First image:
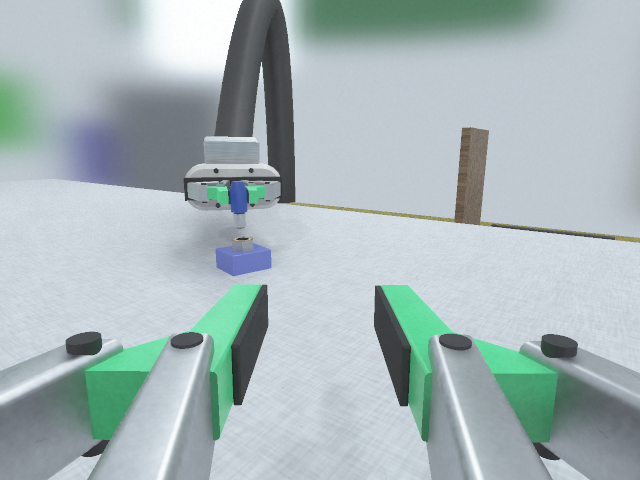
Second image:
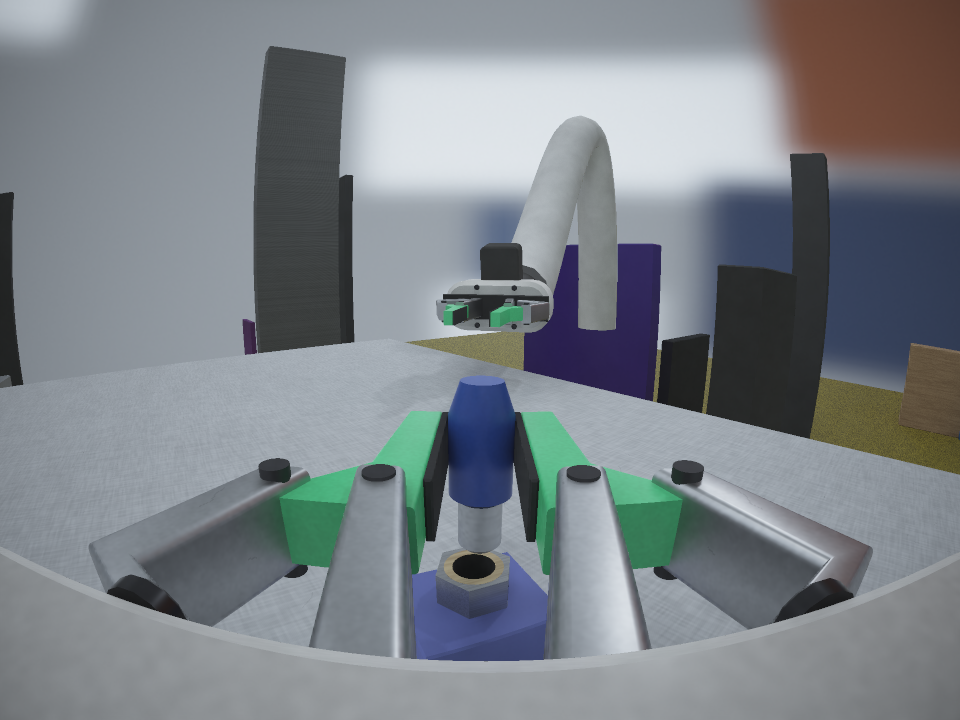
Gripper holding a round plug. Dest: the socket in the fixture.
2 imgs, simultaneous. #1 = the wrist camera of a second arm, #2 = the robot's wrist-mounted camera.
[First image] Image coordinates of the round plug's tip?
(240, 228)
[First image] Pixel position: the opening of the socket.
(242, 239)
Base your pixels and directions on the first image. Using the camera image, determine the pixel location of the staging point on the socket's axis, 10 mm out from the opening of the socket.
(242, 227)
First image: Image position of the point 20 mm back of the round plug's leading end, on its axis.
(238, 204)
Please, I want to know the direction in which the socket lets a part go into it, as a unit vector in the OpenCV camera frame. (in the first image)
[0.00, 0.97, 0.22]
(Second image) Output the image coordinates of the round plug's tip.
(479, 545)
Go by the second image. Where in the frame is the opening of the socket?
(473, 566)
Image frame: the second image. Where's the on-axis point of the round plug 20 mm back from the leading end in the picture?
(480, 466)
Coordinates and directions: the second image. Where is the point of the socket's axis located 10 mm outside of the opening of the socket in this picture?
(473, 532)
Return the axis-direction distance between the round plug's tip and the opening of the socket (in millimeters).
9
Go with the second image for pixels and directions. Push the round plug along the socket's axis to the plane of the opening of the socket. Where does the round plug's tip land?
(479, 575)
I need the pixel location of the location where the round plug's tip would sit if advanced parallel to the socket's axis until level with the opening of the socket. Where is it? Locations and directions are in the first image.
(240, 238)
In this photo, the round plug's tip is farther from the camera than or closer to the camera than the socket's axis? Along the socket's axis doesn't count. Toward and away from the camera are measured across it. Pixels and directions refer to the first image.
Farther
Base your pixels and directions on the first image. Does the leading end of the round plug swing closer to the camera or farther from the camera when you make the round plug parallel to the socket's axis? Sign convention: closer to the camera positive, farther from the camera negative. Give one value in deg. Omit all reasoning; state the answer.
1
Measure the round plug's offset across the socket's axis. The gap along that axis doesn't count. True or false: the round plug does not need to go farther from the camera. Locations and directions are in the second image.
False
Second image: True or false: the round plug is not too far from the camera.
True
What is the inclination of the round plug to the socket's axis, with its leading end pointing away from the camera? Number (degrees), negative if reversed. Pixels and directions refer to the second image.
-1
